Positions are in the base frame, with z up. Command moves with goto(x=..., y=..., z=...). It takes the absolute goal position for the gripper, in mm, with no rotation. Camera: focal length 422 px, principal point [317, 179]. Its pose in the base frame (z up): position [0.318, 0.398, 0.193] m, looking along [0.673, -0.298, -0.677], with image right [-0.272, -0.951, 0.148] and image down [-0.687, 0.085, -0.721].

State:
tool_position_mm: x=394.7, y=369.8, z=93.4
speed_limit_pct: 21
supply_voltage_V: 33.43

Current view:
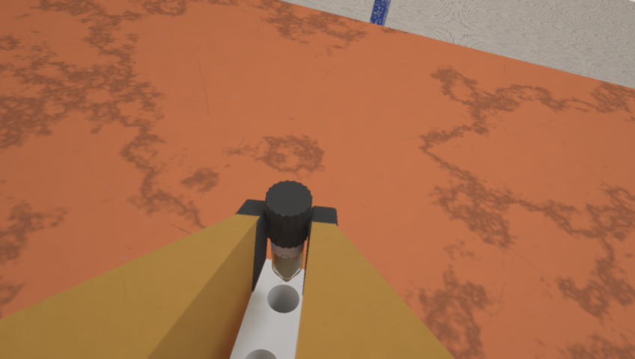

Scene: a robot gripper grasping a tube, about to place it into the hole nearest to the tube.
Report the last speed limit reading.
21%
